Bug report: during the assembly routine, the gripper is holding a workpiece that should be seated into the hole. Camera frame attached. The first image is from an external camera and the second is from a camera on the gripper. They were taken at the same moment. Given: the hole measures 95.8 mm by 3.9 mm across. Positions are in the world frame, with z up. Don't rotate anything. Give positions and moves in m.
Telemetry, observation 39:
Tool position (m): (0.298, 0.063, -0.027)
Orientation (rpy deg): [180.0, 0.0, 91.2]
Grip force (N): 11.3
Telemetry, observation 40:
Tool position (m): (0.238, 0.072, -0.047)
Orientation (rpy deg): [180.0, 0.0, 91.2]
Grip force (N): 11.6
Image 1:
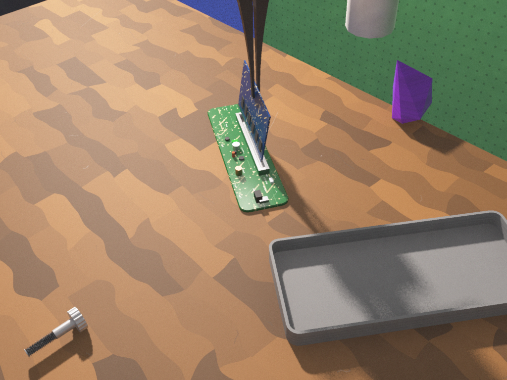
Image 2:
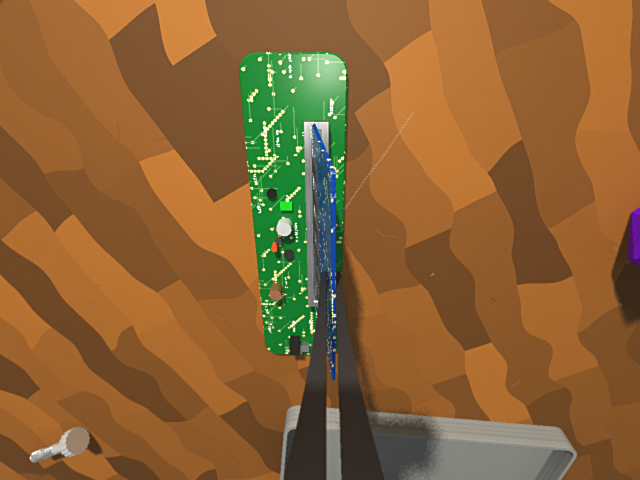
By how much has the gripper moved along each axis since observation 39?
(-0.060, 0.009, -0.020)
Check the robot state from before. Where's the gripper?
(0.238, 0.072, -0.047)
